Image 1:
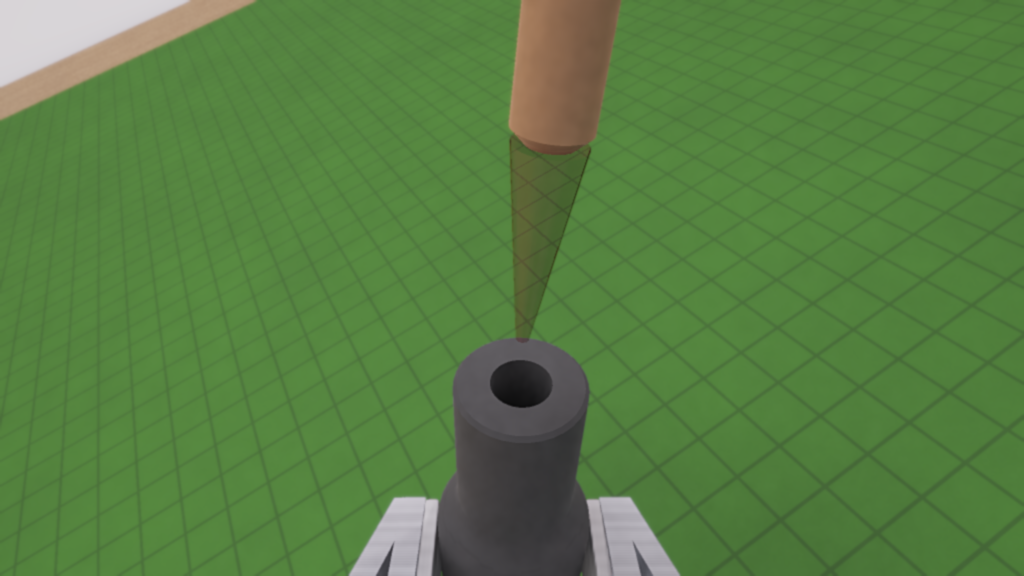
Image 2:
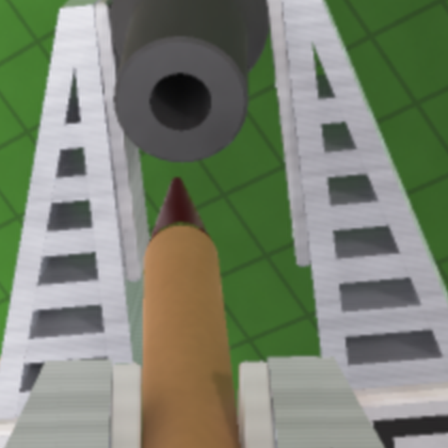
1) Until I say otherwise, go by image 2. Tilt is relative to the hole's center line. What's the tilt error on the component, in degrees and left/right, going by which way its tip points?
3° left
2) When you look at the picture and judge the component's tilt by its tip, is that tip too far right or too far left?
The tip is too far left.
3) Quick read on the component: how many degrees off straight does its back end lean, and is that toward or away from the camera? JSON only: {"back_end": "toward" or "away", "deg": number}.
{"back_end": "toward", "deg": 7}
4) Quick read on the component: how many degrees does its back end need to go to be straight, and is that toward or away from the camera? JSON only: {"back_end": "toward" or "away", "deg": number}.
{"back_end": "away", "deg": 7}
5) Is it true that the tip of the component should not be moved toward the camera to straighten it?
No
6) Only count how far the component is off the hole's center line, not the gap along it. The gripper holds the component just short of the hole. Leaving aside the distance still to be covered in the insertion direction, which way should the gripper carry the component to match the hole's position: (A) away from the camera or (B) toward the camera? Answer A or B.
B
